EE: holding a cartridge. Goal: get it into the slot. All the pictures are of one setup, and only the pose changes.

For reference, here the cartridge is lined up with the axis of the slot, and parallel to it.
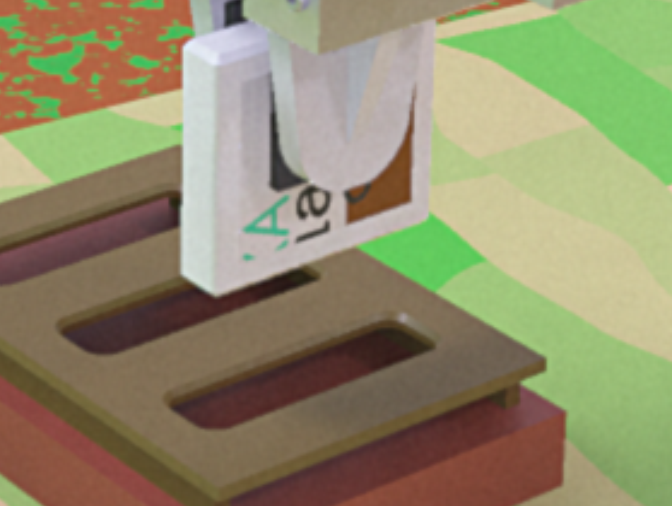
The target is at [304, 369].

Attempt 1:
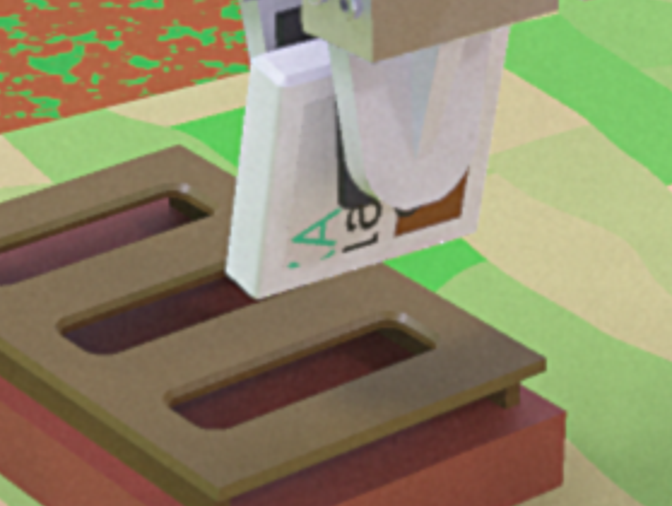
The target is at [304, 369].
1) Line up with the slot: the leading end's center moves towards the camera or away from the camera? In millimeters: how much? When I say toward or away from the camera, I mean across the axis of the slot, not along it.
Towards, 5 mm
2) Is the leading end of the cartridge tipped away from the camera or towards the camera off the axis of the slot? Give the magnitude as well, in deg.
Away, 6 degrees
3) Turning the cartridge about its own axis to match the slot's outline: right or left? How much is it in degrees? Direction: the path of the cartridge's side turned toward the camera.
Right, 4 degrees
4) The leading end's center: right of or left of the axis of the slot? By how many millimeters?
Right, 7 mm
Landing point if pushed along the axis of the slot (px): [349, 353]
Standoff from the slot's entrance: 17 mm

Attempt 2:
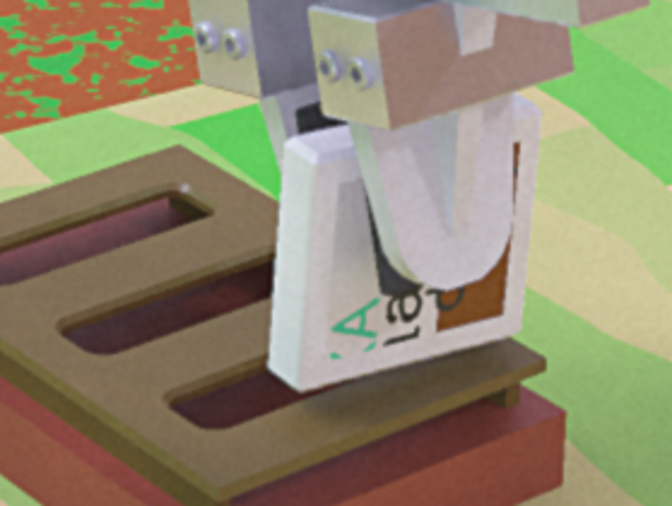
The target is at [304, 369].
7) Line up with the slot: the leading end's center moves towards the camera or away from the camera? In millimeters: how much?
0 mm
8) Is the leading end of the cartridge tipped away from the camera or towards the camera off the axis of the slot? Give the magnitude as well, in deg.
Towards, 1 degree
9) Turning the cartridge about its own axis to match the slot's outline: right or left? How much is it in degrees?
Right, 5 degrees
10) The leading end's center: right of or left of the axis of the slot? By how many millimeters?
Right, 14 mm
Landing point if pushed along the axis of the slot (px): [395, 372]
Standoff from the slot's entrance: 3 mm

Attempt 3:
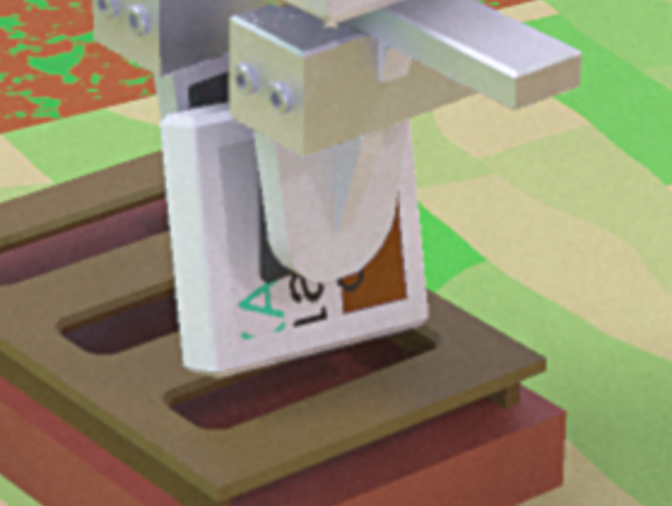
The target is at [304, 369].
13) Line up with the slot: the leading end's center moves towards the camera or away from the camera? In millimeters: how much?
0 mm
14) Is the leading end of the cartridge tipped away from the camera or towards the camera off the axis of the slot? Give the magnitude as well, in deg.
Towards, 17 degrees
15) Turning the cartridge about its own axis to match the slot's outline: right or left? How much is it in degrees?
0 degrees
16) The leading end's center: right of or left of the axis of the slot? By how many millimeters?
Right, 1 mm
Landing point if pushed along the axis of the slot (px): [308, 369]
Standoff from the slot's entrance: 4 mm

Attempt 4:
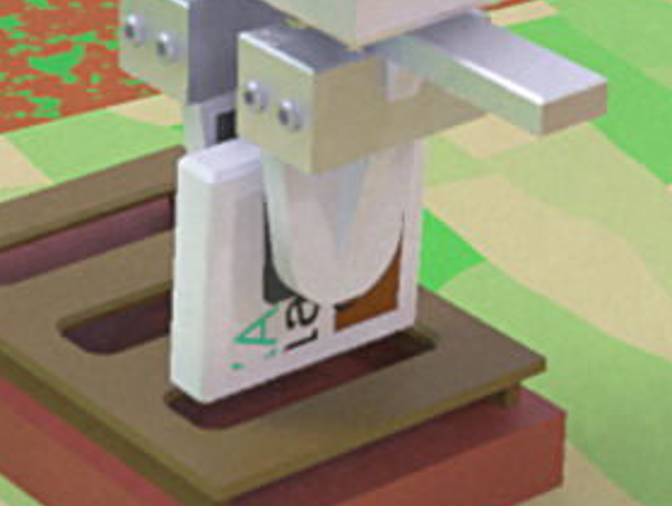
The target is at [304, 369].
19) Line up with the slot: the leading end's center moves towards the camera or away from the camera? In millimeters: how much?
0 mm
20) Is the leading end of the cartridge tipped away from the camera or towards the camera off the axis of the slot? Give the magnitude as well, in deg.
Away, 2 degrees
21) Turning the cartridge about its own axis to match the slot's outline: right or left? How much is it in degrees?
0 degrees
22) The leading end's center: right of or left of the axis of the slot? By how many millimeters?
Left, 2 mm
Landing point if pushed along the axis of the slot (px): [293, 370]
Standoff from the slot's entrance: 3 mm

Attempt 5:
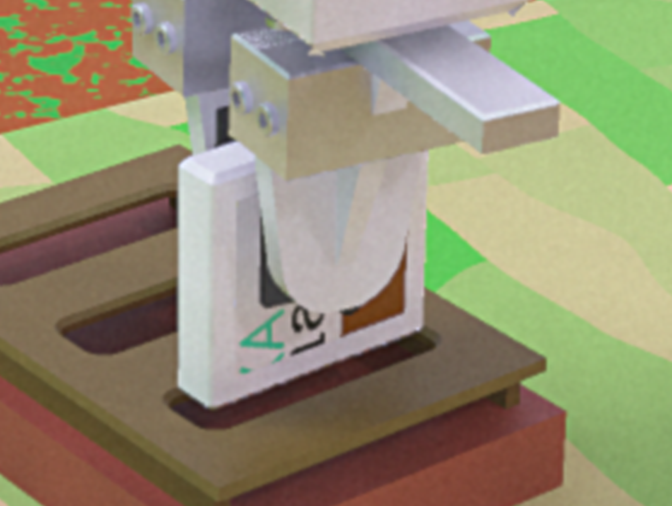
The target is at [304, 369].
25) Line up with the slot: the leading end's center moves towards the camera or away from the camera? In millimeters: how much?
0 mm
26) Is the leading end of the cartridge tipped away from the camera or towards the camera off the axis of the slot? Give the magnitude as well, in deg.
0 degrees
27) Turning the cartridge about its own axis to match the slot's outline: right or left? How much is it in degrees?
0 degrees
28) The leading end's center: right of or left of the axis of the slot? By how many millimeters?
0 mm
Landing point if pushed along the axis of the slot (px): [301, 369]
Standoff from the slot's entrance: 1 mm
